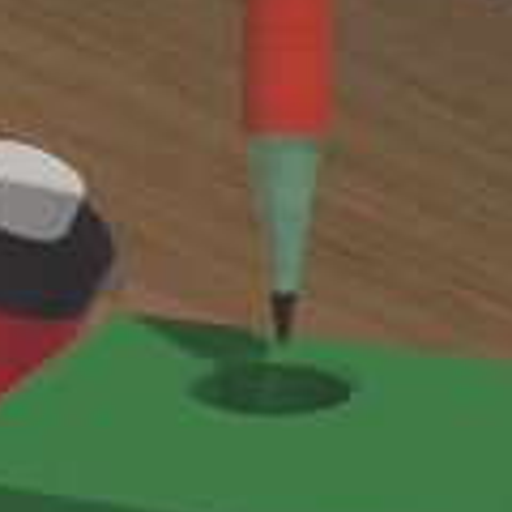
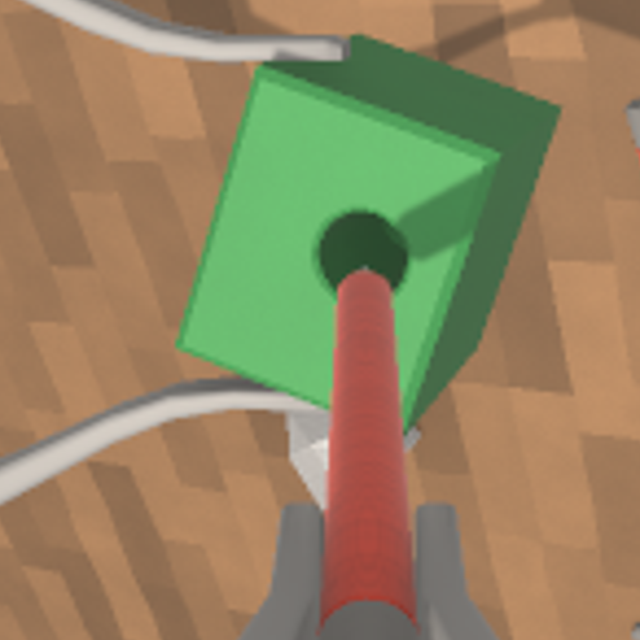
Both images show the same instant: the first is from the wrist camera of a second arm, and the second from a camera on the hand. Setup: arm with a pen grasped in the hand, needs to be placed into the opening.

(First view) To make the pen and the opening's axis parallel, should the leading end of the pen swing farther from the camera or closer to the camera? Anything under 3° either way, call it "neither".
Farther
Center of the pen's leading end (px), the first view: (282, 344)
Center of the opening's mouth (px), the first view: (270, 381)
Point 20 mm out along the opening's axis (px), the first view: (272, 136)
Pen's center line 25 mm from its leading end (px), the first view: (284, 32)
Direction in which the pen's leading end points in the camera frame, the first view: [0.00, 0.99, 0.11]
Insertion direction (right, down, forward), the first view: [0.02, 0.93, 0.38]
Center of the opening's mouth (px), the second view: (361, 257)
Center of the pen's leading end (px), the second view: (364, 268)
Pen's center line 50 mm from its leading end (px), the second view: (365, 371)
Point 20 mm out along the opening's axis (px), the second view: (317, 290)
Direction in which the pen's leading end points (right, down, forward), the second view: [0.06, -0.30, 0.95]
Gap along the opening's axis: 2.8 mm
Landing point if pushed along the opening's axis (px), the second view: (369, 264)
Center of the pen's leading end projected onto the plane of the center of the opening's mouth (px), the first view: (282, 376)
